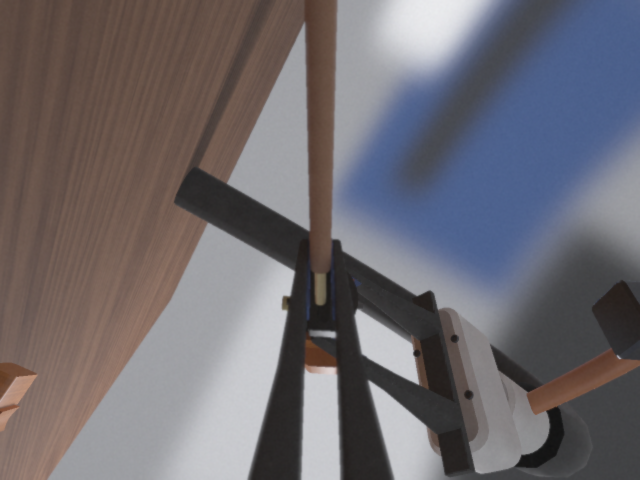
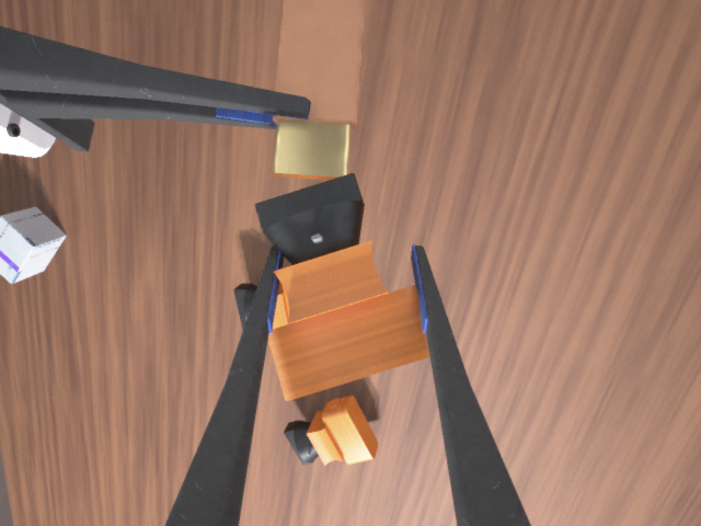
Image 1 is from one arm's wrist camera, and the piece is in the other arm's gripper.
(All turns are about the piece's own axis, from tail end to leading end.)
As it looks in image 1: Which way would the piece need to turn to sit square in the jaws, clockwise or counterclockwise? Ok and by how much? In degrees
Counterclockwise, 4°
